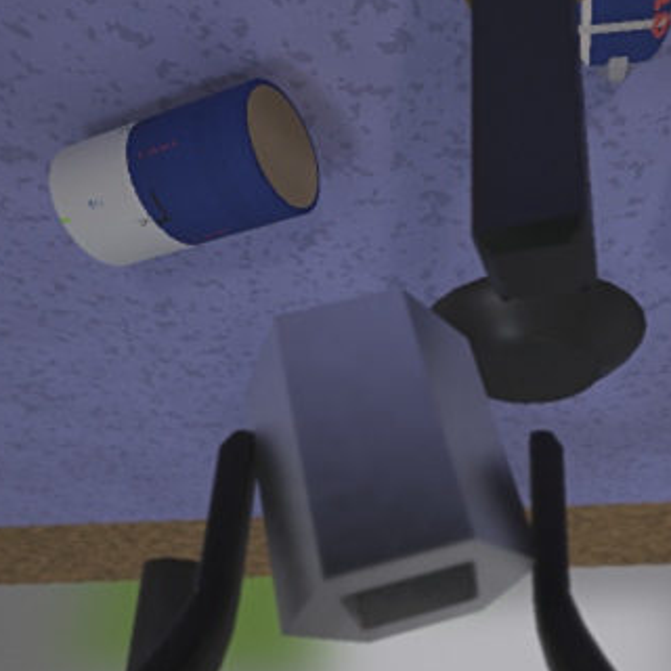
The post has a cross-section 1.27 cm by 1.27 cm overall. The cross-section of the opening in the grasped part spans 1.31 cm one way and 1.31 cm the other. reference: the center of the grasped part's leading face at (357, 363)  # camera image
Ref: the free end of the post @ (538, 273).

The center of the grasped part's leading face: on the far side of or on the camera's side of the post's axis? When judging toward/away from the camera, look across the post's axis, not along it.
far side
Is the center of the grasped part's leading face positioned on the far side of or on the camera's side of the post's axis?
far side
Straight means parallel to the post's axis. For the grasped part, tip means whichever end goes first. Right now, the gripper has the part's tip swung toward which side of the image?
Left
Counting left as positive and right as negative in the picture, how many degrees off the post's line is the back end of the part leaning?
-15°
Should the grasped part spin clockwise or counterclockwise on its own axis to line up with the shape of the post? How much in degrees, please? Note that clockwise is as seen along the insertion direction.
counterclockwise, 14°
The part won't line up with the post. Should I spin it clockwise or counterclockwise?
Spin it 14° counterclockwise.
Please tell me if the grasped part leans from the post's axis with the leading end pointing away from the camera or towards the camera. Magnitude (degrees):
away, 7°
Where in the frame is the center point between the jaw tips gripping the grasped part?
(393, 436)
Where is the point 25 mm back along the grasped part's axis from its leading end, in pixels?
(404, 556)
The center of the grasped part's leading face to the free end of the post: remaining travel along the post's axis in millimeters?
7.2 mm
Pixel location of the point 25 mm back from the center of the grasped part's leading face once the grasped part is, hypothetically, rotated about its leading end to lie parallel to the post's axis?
(343, 571)
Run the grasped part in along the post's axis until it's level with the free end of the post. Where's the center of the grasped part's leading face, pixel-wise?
(360, 310)
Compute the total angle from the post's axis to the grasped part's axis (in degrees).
16°
